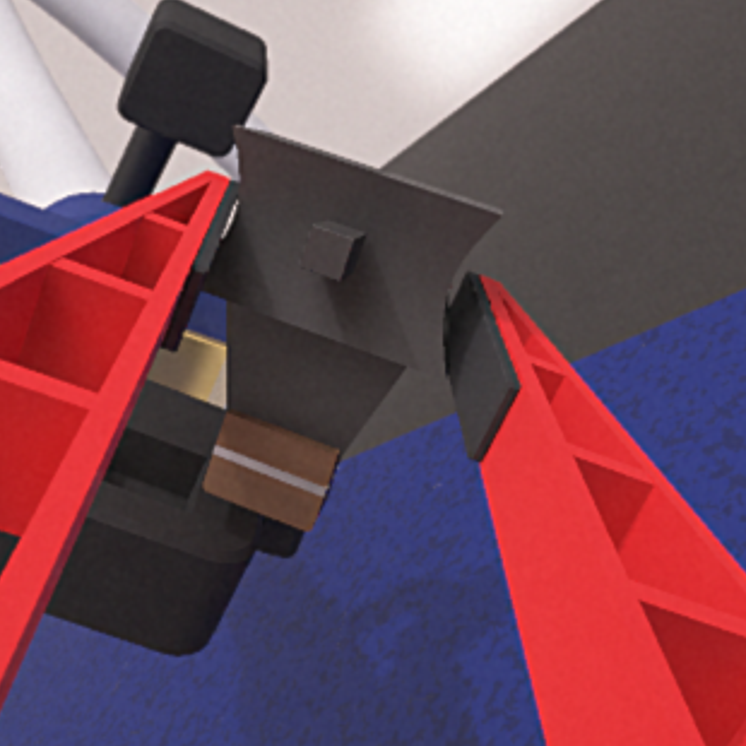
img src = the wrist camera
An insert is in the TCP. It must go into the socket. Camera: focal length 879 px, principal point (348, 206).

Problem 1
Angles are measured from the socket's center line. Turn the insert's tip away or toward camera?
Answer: away

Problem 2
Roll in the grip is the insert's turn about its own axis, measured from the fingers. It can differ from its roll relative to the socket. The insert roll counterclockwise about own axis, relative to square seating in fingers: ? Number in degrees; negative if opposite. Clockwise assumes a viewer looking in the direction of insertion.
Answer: -14.5

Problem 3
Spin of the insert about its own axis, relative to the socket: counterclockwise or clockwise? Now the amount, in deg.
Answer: 14.3° clockwise

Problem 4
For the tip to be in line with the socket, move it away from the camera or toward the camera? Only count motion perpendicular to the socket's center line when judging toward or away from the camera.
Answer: away
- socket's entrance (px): (140, 462)
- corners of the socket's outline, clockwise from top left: (93, 414), (207, 457), (192, 513), (66, 467)
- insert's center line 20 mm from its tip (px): (310, 361)
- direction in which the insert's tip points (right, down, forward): [-0.31, 0.95, 0.09]
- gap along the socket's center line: 4.5 mm
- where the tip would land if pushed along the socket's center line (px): (252, 522)
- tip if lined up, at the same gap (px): (151, 437)
